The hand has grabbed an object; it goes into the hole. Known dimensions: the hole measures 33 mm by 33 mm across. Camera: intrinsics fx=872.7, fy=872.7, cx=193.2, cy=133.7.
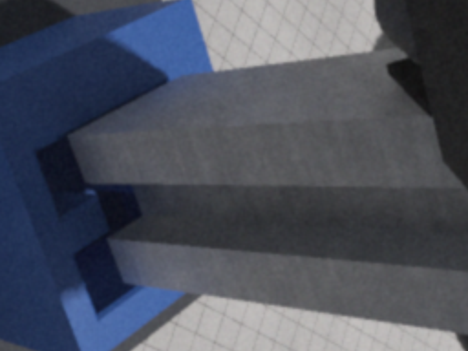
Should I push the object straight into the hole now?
No. Move the object 3.9 mm toward the bottom of the picture and 1.3 mm toward the viewer. Then guide it straight in.

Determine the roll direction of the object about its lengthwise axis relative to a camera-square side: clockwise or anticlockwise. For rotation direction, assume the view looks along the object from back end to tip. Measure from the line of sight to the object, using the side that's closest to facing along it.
Anticlockwise

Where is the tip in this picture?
(153, 175)

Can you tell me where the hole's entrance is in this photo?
(134, 195)

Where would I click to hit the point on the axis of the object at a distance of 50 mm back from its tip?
(372, 176)

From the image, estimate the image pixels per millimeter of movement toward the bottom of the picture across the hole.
5.3

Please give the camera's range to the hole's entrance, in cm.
16.7 cm

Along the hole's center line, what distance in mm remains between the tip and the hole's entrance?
3.7 mm

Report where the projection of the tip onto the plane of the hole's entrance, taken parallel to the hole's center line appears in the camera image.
(141, 175)
